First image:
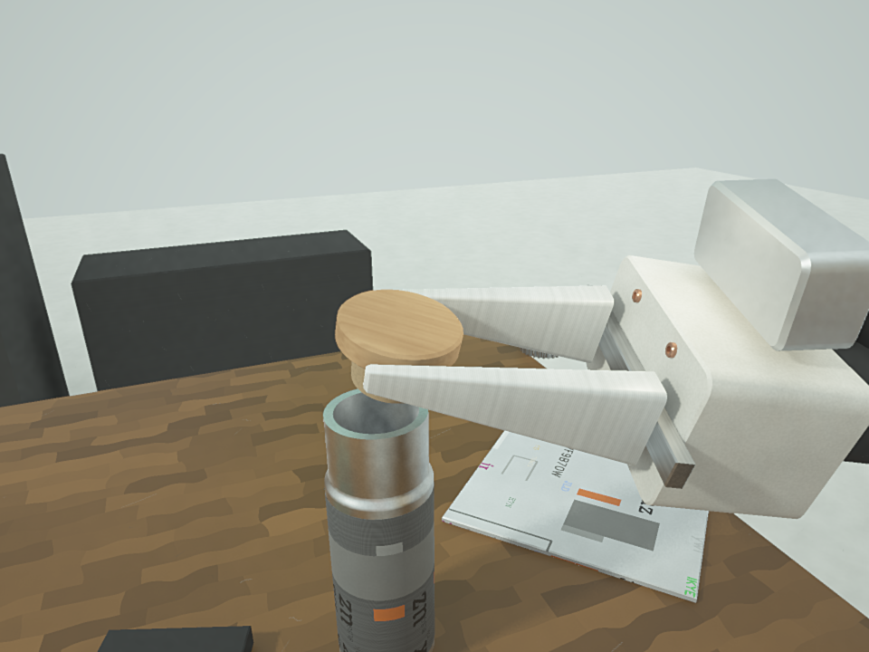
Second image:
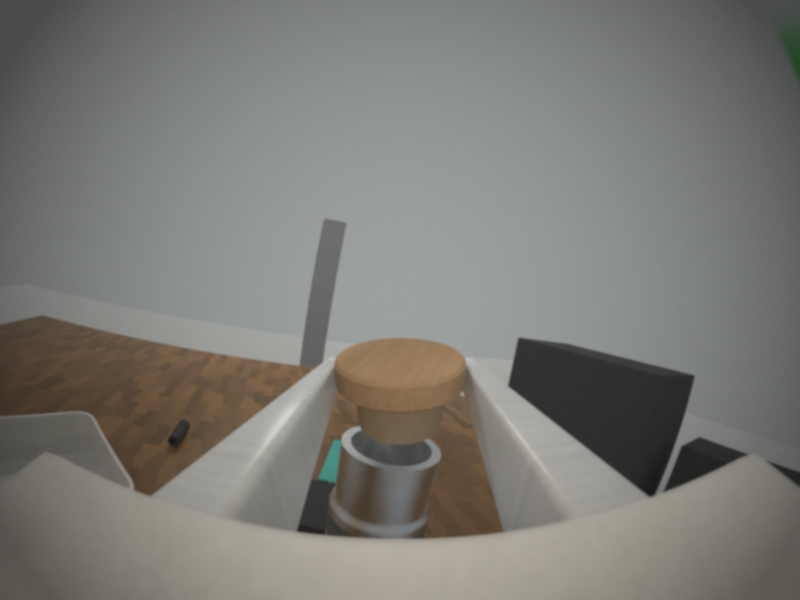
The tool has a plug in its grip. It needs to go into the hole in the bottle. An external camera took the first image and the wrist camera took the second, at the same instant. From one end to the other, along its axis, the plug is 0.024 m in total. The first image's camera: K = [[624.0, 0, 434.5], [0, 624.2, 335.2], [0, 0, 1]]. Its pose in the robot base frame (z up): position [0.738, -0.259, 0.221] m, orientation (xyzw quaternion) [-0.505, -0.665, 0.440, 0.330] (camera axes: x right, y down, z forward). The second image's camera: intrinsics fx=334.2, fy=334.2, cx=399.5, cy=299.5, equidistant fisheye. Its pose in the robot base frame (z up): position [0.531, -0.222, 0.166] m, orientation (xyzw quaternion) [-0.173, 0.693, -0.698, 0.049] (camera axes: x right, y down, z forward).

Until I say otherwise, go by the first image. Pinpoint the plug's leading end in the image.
x=391, y=377

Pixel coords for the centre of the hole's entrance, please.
x=376, y=410

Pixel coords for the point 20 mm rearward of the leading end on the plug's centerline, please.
x=399, y=329

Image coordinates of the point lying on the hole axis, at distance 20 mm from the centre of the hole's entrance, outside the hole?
x=373, y=359

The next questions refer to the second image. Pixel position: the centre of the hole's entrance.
x=391, y=445

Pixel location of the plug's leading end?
x=400, y=421

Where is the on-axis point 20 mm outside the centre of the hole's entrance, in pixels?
x=401, y=395

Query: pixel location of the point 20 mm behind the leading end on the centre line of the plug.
x=400, y=367

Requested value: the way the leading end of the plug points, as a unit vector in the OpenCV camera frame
[0.00, 0.98, 0.19]

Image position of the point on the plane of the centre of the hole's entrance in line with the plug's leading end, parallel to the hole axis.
x=393, y=452

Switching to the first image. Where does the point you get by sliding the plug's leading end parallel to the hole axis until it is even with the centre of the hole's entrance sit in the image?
x=392, y=409

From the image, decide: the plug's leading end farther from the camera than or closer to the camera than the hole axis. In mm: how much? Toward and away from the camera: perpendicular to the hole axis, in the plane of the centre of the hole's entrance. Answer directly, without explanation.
farther, 0.6 mm

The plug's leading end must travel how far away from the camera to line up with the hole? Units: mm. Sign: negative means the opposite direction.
-0.6

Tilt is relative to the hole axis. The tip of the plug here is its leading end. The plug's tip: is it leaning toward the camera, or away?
away

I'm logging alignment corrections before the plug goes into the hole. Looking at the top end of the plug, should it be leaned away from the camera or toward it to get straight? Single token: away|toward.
away

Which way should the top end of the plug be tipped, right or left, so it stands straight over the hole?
It should be tipped left.

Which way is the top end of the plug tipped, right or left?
It's tipped right.
